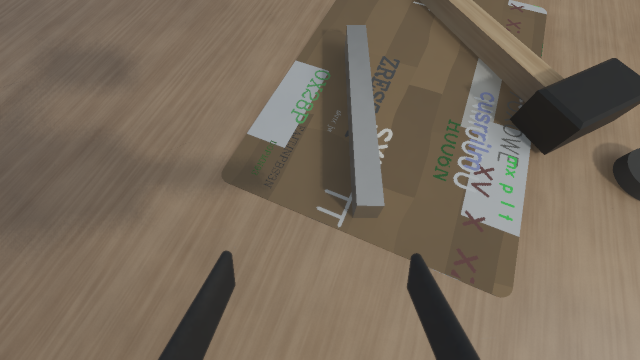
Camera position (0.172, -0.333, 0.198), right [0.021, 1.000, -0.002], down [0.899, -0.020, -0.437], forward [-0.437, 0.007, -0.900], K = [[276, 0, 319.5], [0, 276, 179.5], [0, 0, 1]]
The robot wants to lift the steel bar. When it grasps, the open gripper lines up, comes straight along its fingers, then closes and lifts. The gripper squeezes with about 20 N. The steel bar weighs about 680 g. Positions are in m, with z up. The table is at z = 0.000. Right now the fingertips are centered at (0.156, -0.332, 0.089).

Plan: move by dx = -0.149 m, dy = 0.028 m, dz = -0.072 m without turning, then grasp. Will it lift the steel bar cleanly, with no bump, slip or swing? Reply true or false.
true

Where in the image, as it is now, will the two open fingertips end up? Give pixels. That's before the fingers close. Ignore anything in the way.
(311, 99) and (388, 100)

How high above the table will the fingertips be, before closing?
0.016 m
